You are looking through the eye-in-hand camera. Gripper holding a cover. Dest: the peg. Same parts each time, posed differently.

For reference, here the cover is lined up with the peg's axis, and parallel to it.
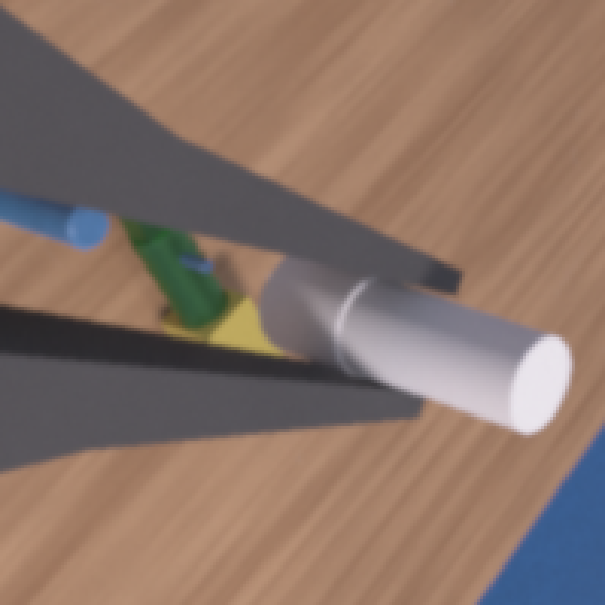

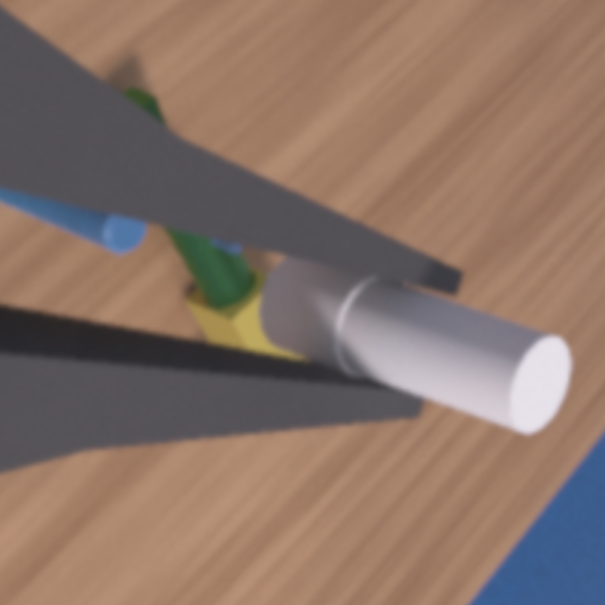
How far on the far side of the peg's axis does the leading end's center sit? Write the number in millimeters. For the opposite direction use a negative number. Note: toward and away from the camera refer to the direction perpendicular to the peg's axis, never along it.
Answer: 3.8
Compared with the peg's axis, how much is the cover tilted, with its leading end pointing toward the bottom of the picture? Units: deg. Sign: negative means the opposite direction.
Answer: 4
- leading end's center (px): [296, 299]
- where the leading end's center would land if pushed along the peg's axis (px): [154, 237]
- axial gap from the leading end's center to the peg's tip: 20.7 mm

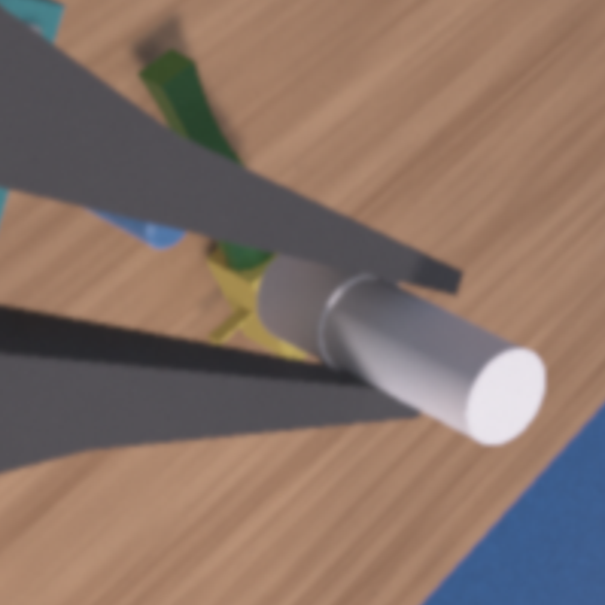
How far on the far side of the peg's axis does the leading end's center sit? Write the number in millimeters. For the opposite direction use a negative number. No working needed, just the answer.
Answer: 3.8
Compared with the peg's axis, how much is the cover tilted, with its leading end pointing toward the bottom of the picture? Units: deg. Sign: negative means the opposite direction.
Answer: 1
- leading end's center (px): [300, 291]
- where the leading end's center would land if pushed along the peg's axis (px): [195, 233]
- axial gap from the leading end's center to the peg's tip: 15.8 mm

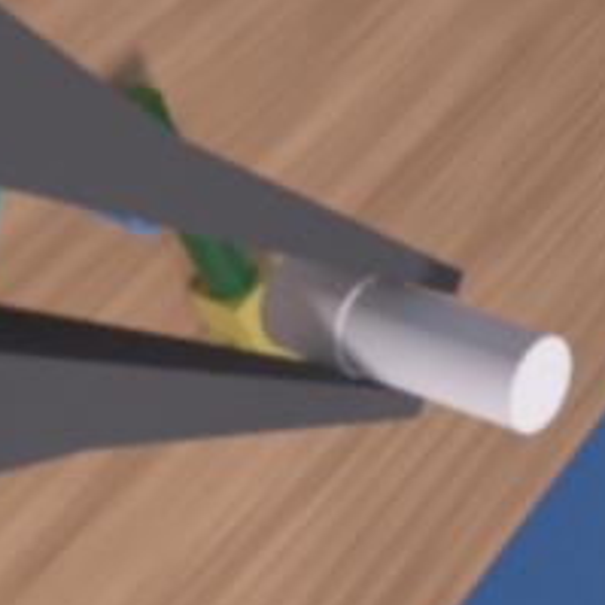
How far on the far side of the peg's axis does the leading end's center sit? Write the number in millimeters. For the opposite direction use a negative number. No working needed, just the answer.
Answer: -3.0
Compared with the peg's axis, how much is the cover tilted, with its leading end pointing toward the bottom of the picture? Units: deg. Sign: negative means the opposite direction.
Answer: 2
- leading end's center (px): [296, 299]
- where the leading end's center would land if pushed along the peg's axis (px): [125, 229]
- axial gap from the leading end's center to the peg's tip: 24.4 mm

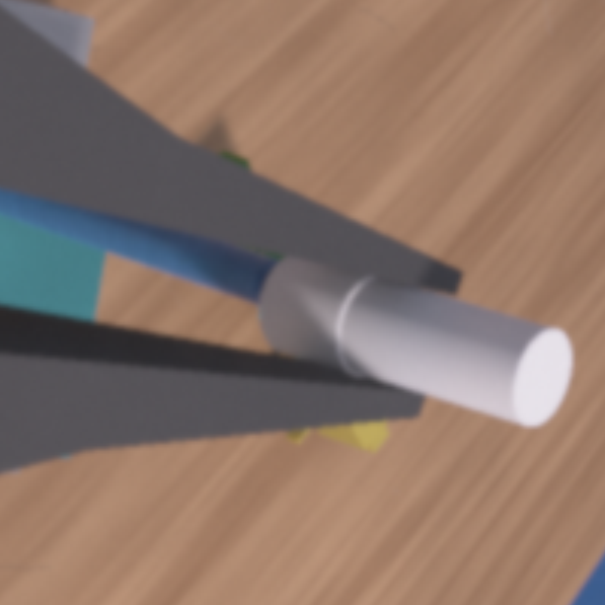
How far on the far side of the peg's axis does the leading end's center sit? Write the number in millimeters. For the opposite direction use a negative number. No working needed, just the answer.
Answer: -1.6
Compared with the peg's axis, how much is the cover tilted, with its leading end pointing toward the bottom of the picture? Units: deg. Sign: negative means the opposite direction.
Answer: 2
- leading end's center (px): [295, 301]
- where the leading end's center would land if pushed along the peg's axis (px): [265, 290]
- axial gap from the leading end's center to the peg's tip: 4.2 mm

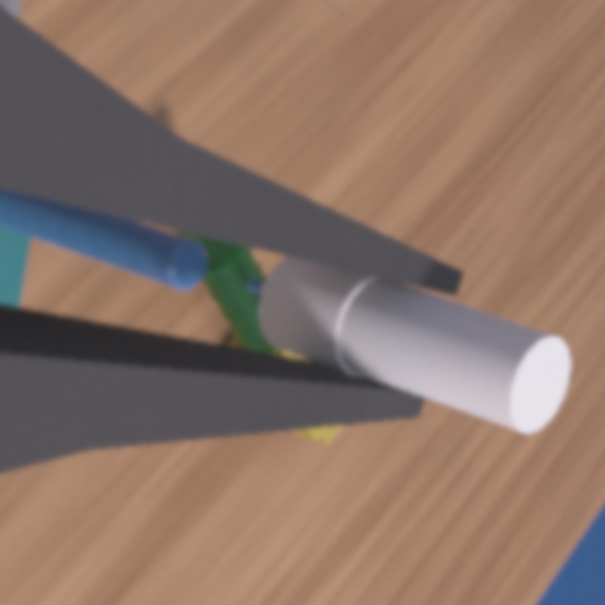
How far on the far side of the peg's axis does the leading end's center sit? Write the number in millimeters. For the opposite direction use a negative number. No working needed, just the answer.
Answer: 3.5
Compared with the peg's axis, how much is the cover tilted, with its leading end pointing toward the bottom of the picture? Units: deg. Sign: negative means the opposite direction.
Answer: 0
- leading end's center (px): [296, 299]
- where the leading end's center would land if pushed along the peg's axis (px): [214, 270]
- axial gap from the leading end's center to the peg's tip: 11.6 mm
